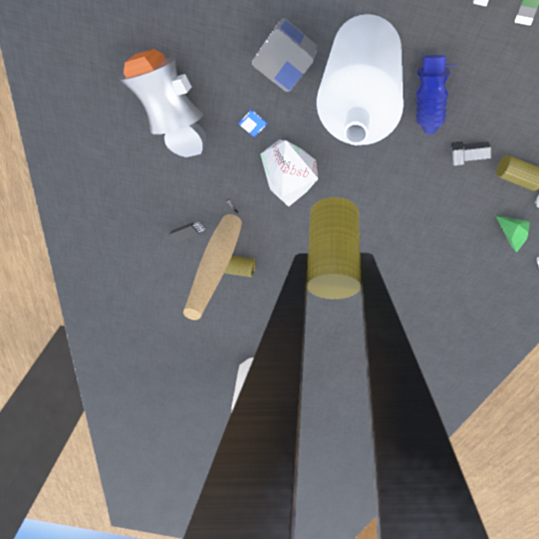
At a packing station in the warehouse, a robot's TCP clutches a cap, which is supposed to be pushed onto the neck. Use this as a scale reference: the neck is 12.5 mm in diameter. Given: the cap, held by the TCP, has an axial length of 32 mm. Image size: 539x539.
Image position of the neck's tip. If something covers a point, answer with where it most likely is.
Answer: (355, 133)
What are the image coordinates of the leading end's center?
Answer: (334, 212)
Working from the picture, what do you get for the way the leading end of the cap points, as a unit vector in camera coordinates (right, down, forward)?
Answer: [0.00, -0.82, 0.57]
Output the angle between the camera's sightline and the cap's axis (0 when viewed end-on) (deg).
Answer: 52.9°
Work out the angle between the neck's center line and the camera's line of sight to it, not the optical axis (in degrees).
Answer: 28.3°
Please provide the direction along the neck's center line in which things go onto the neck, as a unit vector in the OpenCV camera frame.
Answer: [0.08, -0.65, 0.76]
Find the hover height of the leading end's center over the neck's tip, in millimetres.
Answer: 67 mm
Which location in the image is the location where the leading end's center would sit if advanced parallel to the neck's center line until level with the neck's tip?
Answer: (348, 128)
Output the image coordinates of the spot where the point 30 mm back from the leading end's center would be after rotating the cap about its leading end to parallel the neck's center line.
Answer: (325, 268)
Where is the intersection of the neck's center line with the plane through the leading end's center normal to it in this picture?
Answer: (344, 218)
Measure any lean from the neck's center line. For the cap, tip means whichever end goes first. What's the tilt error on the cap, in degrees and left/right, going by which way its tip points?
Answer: 6.7° left
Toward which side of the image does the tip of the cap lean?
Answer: Left
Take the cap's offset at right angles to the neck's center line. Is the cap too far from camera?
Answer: No
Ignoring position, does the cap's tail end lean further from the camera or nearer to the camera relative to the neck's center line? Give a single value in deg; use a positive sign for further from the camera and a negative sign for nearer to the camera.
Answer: +14.4
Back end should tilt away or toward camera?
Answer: toward
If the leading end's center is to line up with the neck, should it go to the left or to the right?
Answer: right
